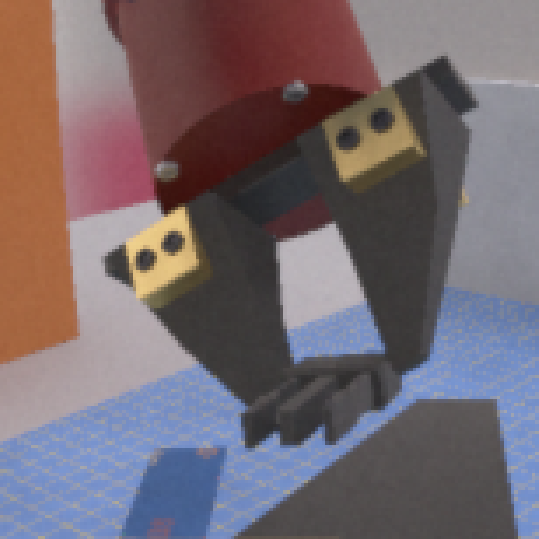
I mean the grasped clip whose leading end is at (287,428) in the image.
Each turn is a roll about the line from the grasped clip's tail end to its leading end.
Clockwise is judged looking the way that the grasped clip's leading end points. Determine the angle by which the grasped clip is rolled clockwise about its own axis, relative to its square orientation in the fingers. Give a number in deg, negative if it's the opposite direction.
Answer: -22.2
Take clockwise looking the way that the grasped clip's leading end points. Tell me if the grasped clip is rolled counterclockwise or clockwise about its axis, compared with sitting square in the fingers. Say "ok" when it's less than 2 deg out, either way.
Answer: counterclockwise
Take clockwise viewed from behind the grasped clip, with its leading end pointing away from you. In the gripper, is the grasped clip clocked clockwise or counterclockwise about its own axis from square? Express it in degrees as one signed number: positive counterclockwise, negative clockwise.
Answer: 22.2
